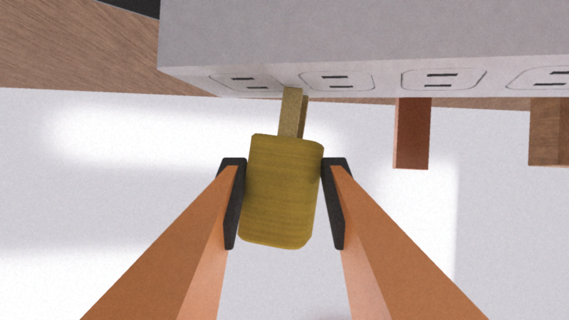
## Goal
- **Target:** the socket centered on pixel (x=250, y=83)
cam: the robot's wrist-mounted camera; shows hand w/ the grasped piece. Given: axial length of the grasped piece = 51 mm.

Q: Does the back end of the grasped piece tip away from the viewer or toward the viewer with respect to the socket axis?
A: away
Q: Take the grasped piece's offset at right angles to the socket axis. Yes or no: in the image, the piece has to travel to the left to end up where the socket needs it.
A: Yes
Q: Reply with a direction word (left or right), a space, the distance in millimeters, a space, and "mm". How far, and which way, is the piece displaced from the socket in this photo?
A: right 15.9 mm
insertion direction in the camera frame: [0.05, -1.00, 0.02]
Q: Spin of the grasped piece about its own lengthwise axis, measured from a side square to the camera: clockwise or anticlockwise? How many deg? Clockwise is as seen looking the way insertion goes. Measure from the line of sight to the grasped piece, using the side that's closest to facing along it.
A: anticlockwise, 11.7 deg
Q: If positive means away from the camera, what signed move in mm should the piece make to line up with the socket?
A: -4.5 mm
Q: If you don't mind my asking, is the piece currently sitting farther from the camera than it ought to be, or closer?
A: farther
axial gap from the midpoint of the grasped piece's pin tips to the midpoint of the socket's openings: 0.7 mm
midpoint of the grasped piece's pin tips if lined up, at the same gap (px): (250, 85)
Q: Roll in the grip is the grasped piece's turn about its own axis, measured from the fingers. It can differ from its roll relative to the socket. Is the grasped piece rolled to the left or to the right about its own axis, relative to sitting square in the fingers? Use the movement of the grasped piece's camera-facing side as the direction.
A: left
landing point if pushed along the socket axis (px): (297, 89)
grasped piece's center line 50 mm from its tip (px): (276, 235)
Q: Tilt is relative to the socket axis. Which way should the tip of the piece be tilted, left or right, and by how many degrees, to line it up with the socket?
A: Left, 5.0 degrees
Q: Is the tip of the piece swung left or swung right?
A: It's swung right.
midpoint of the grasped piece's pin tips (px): (297, 91)
